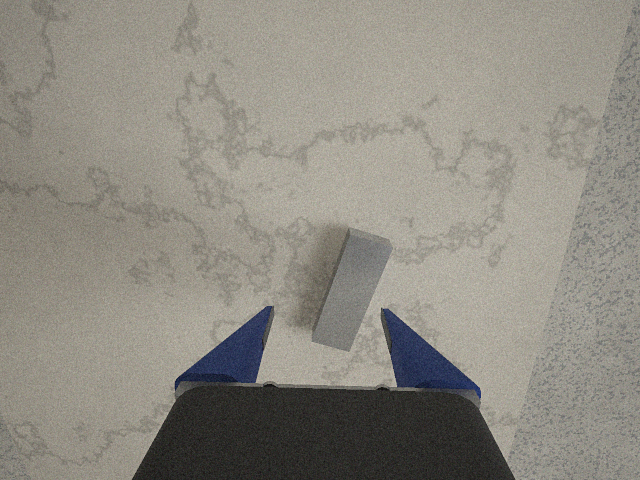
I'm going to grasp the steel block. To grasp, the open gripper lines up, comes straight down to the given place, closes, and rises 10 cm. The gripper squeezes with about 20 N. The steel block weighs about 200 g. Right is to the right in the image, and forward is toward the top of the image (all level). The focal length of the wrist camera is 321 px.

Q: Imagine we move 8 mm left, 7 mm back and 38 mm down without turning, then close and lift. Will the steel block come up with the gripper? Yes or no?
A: No
